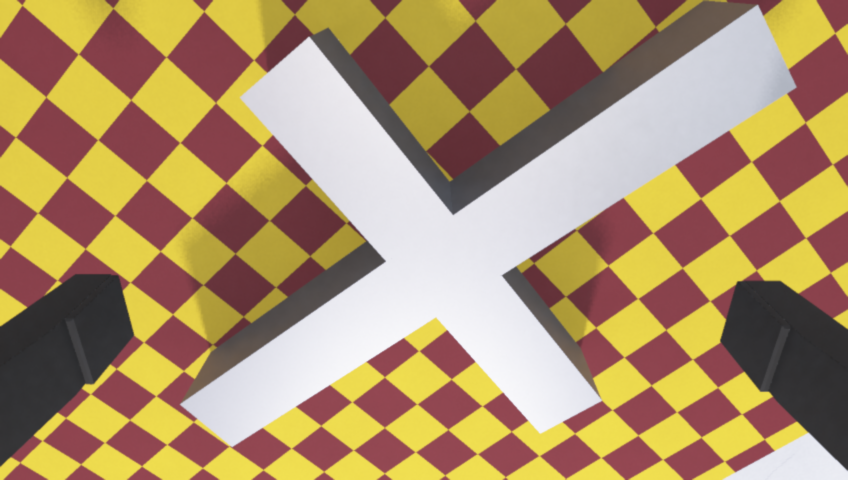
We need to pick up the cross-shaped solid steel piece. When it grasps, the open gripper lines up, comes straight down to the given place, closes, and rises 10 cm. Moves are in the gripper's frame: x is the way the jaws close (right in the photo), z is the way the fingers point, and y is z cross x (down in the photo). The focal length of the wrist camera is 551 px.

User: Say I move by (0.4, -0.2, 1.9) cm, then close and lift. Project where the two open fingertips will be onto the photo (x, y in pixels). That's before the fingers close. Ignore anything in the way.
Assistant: (188, 247) and (704, 251)

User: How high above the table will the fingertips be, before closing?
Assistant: 1.0 cm

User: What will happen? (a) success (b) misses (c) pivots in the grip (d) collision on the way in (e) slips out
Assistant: a
